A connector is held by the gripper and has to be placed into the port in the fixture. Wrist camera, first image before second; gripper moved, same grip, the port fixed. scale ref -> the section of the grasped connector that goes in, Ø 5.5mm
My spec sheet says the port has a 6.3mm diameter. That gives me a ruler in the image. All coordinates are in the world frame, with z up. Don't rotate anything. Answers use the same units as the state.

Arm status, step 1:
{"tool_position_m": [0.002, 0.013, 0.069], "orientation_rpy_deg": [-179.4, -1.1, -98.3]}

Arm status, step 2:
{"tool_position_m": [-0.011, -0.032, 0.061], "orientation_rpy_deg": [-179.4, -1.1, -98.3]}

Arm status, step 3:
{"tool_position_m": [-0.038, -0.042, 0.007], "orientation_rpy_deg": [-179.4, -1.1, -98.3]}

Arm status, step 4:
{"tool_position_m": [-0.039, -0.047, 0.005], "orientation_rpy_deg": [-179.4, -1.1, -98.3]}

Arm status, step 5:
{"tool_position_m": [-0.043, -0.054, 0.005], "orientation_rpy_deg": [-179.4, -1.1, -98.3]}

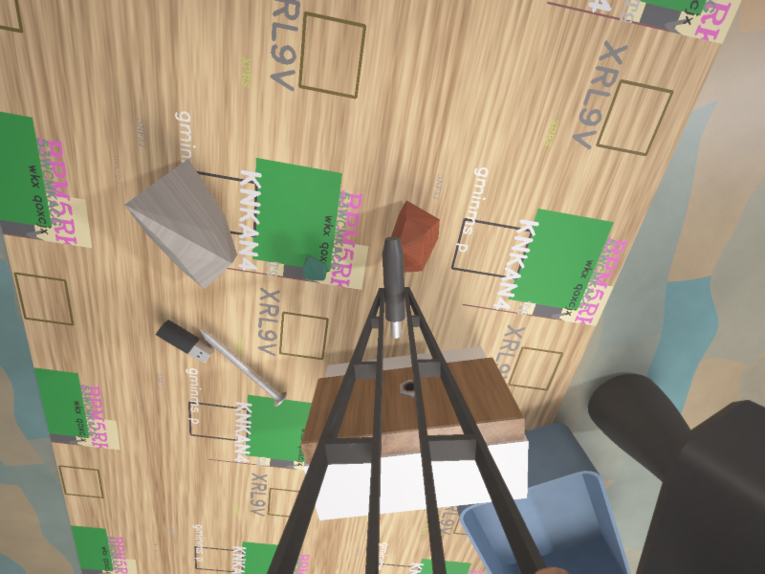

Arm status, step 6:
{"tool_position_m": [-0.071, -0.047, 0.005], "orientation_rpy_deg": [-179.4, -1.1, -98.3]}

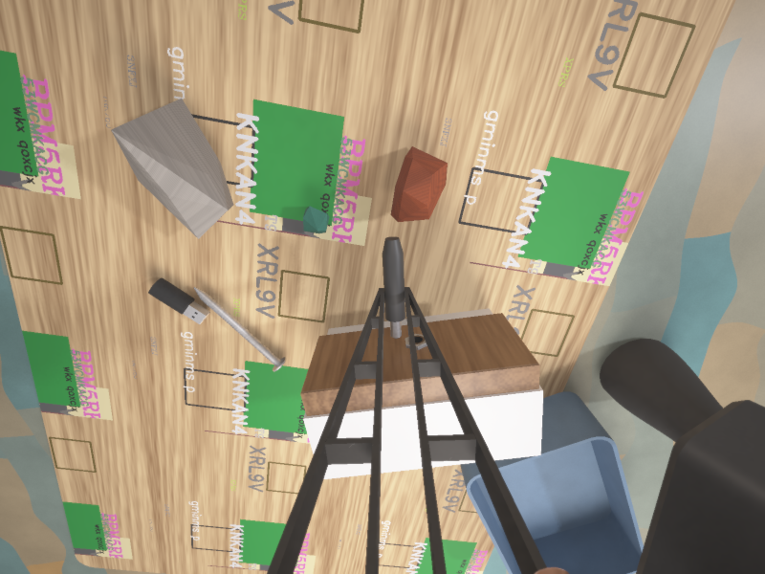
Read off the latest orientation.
[-179.4, -1.1, -98.3]
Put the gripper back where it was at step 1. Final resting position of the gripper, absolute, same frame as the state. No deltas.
[0.002, 0.013, 0.069]
